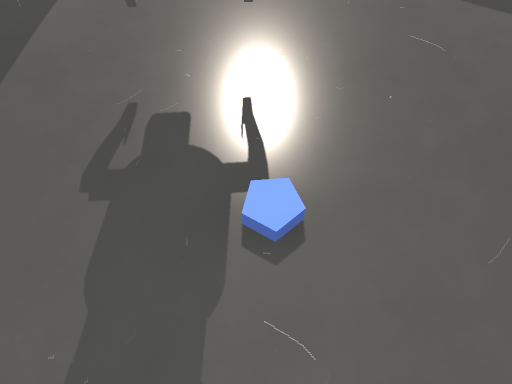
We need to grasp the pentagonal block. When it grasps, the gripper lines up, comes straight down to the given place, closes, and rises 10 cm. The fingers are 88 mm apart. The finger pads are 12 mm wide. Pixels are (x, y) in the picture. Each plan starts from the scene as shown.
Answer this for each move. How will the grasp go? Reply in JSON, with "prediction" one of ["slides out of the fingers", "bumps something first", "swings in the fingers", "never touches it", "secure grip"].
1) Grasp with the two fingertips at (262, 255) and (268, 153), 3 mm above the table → {"prediction": "secure grip"}
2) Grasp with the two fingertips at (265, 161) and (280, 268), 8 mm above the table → {"prediction": "secure grip"}
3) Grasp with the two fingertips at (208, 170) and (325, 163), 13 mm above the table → {"prediction": "never touches it"}
